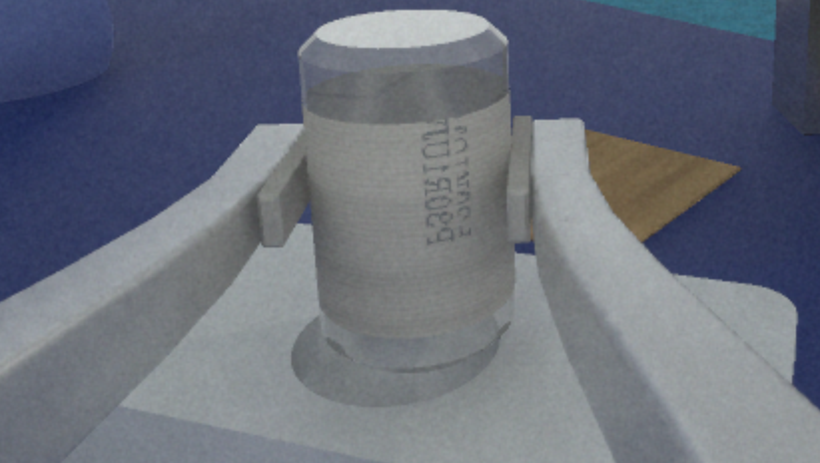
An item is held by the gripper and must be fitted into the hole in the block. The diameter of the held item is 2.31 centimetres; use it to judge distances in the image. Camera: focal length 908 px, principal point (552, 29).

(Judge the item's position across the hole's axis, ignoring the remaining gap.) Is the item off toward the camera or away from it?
toward
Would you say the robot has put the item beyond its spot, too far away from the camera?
No
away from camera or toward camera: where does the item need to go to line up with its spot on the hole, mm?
away from camera, 2 mm
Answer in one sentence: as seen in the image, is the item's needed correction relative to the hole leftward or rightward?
Its needed correction is leftward.
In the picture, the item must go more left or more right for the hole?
More left
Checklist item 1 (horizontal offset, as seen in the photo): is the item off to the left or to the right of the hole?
Right
